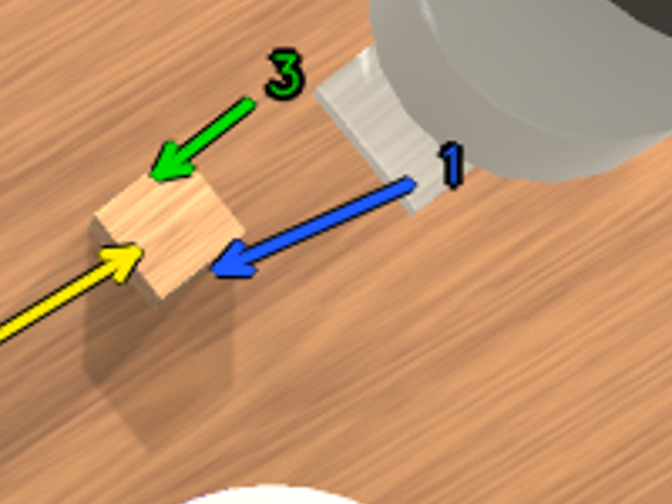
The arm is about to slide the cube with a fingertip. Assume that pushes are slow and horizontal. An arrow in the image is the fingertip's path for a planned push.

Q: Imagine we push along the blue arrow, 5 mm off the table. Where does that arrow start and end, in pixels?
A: From [409, 184] to [219, 269]

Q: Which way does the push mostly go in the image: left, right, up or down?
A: left

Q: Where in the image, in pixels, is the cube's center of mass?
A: [166, 230]

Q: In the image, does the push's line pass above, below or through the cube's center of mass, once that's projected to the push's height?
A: Below it

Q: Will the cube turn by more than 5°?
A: Yes
